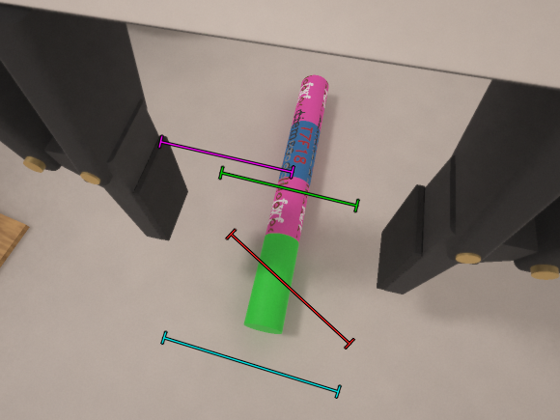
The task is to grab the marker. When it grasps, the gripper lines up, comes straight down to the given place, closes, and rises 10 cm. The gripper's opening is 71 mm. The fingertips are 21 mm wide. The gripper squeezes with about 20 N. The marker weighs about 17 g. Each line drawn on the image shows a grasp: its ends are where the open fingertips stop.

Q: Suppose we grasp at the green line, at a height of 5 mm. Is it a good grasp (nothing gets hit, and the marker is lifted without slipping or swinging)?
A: Yes
